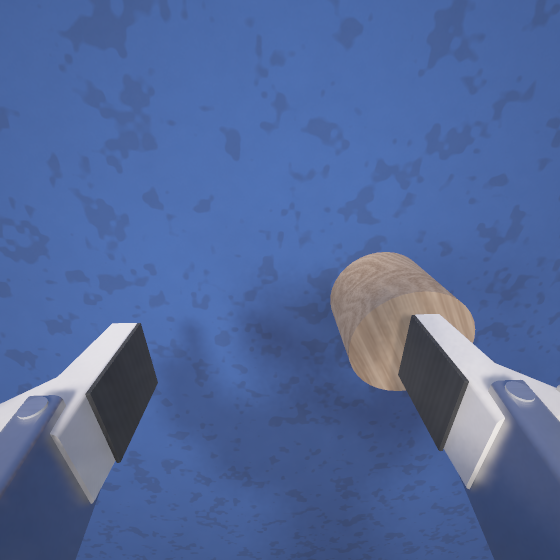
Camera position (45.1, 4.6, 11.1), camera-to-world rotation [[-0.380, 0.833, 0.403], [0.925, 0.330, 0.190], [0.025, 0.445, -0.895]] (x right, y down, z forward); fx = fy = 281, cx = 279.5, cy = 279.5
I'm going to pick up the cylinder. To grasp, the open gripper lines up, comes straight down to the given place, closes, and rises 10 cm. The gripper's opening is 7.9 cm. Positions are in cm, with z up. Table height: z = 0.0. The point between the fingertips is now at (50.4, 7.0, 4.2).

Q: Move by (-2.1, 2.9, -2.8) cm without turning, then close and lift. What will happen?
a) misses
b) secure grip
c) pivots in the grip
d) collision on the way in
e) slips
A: b

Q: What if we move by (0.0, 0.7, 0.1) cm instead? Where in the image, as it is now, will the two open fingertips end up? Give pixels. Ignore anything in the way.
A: (173, 363) and (425, 355)

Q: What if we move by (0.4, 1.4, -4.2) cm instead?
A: (216, 306) and (387, 301)
